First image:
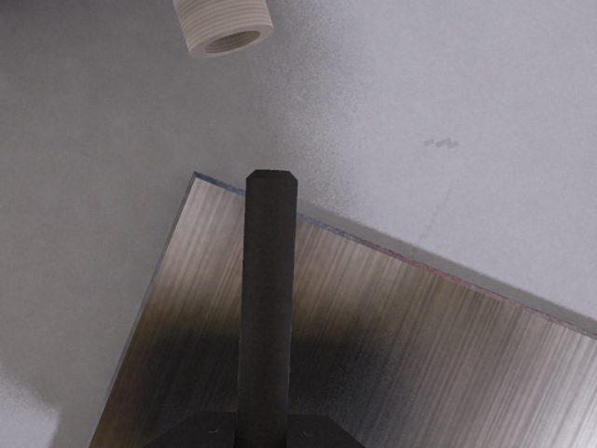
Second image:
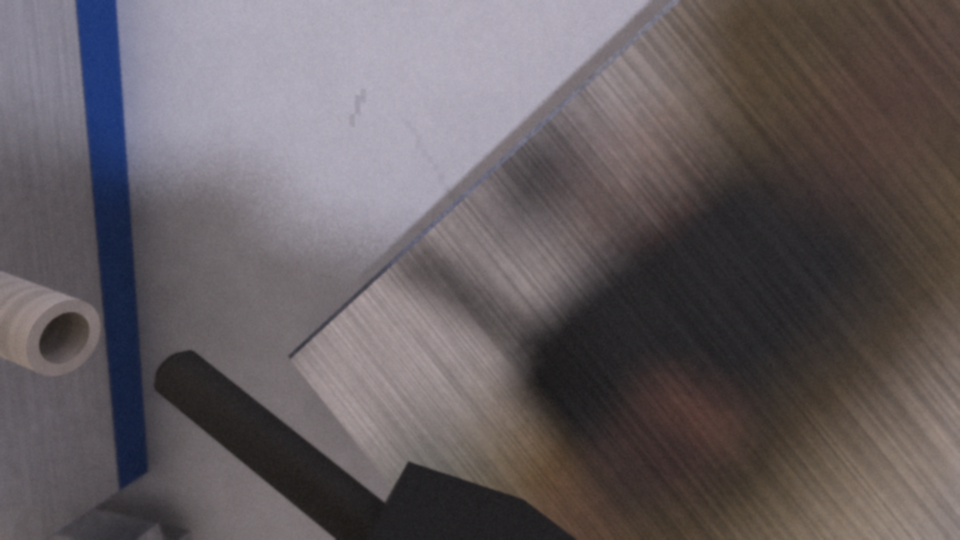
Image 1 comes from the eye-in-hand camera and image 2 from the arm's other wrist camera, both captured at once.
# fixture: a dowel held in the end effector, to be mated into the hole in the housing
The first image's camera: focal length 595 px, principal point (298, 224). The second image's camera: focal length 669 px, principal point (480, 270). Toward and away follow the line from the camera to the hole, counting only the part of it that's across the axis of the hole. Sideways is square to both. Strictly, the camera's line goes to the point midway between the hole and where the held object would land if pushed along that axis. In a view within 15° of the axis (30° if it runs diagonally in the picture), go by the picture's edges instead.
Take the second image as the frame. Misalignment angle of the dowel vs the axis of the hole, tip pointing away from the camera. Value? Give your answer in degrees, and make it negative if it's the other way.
-13
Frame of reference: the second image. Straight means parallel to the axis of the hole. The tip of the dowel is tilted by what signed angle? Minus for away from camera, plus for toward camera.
+13°
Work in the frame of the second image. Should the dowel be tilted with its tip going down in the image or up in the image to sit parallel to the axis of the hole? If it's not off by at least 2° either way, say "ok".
Down
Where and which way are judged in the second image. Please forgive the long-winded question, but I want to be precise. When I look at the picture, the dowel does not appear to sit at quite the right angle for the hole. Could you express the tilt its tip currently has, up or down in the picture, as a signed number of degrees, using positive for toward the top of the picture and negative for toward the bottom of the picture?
+16°
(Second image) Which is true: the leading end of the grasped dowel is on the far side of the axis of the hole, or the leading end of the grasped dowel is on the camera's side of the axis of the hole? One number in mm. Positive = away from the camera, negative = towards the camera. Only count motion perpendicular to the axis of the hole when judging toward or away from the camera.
+1.2
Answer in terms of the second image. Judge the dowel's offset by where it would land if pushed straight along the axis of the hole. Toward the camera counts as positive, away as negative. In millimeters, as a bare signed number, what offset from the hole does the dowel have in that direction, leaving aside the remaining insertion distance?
-1.2
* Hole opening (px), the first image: (232, 42)
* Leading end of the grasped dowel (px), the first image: (272, 170)
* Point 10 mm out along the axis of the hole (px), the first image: (267, 153)
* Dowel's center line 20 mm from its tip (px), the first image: (263, 387)
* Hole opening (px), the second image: (65, 337)
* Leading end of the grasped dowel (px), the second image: (169, 366)
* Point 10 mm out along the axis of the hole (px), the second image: (143, 368)
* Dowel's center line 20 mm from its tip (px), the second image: (336, 500)
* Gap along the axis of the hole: 11.5 mm
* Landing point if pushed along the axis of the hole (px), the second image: (80, 331)
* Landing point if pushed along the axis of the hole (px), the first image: (233, 46)
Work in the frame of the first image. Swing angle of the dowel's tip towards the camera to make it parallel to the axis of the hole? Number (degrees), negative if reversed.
+1
